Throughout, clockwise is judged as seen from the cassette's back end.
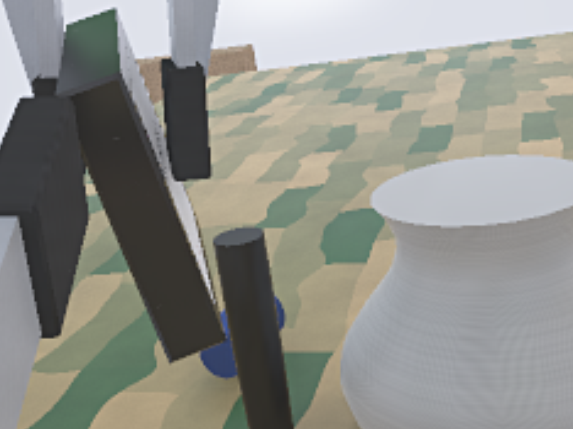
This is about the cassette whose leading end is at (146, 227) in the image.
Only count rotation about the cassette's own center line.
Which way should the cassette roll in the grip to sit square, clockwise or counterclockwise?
Counterclockwise
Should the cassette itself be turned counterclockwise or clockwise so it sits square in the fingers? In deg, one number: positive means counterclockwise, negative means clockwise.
16
